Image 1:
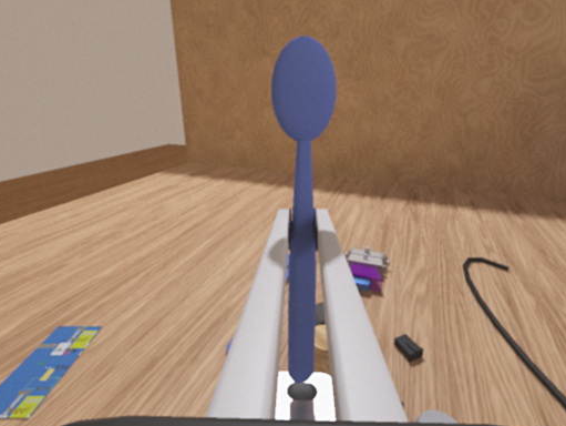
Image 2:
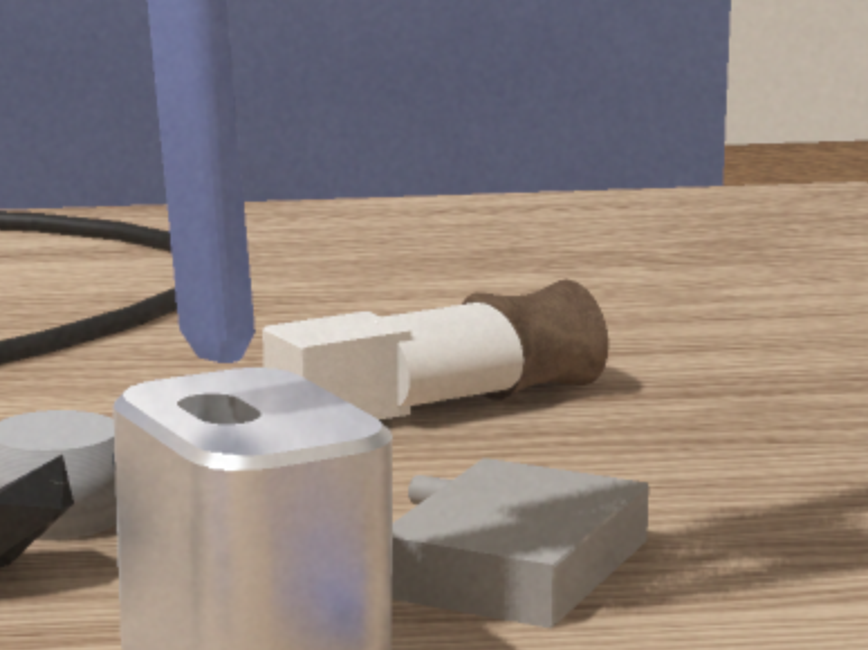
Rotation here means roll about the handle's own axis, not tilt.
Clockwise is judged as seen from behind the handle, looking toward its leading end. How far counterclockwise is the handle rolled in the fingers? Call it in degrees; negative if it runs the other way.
+17
